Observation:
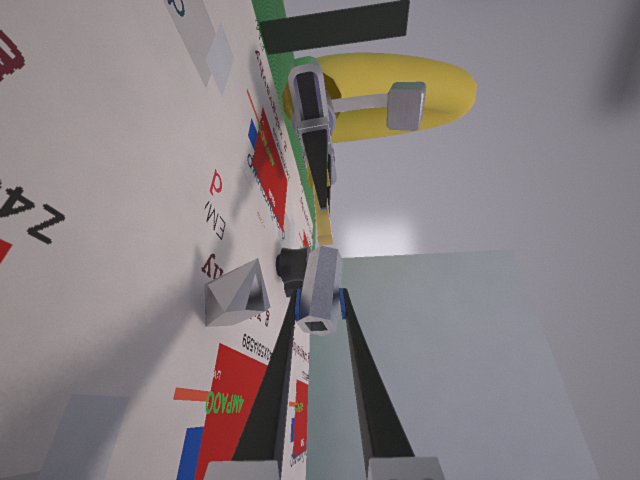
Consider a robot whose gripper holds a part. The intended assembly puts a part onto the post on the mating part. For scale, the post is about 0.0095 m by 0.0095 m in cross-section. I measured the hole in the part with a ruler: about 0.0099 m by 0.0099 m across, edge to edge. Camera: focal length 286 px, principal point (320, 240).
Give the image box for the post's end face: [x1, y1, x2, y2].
[317, 234, 333, 246]

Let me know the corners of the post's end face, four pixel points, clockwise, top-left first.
(317, 236), (331, 234), (333, 244), (319, 246)

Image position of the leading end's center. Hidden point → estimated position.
(326, 256)

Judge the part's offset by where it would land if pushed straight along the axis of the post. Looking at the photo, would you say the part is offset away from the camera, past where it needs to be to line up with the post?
Yes

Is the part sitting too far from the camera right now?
Yes

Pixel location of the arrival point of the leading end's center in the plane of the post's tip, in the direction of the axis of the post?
(324, 243)

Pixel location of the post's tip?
(325, 240)

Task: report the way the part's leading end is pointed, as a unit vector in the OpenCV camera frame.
[0.12, -0.72, 0.69]

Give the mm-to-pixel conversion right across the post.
1.5

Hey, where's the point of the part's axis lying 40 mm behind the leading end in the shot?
(318, 312)

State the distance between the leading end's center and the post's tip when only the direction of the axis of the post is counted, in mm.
11.6 mm

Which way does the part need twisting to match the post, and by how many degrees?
Clockwise, 11°

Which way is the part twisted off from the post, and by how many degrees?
Counterclockwise, 11°
